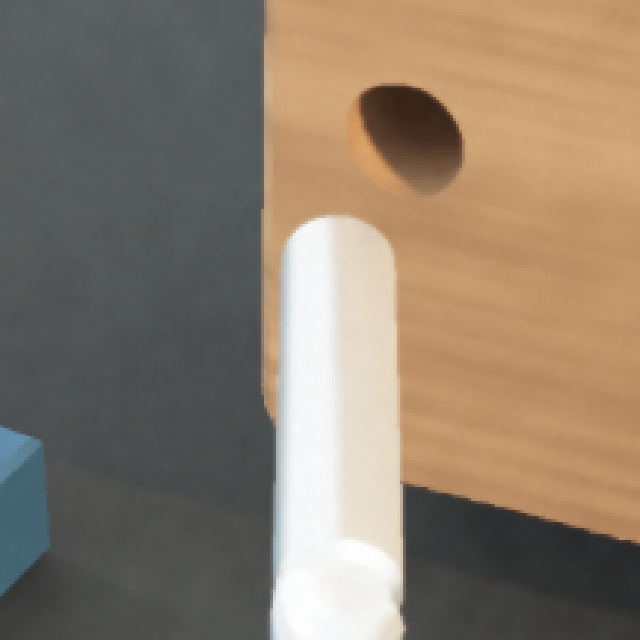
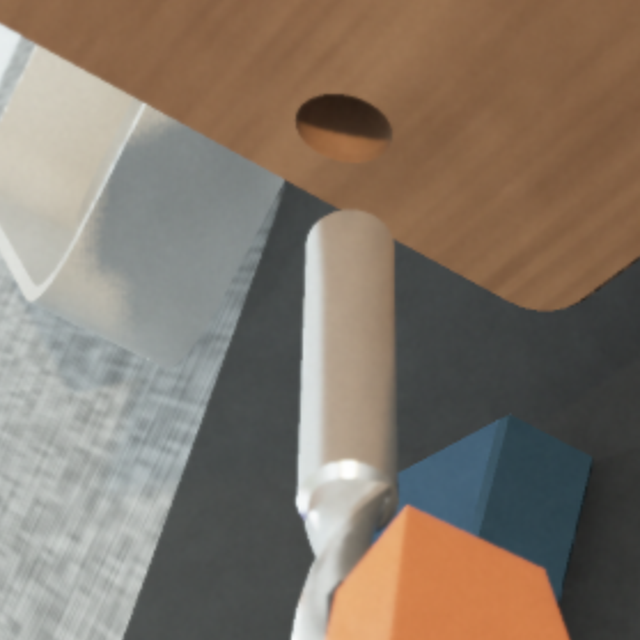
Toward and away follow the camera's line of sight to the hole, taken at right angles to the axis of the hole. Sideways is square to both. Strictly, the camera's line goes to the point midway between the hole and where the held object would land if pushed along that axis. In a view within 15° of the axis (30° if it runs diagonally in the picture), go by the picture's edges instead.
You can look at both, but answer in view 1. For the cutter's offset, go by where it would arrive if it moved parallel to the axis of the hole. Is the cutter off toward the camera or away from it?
away

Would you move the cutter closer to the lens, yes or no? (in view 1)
Yes

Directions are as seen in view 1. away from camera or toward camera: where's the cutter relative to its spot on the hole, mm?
away from camera, 2.7 mm

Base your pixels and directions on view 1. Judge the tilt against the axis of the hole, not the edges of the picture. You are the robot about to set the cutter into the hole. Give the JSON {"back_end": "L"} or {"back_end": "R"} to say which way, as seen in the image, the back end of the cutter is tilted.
{"back_end": "R"}

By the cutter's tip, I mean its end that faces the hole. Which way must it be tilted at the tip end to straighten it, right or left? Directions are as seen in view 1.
right

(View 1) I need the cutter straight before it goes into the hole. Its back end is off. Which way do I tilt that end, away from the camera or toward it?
Away from the camera.

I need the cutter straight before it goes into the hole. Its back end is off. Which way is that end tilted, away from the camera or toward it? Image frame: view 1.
Toward the camera.

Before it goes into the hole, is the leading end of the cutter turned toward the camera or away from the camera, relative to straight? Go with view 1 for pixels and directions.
away
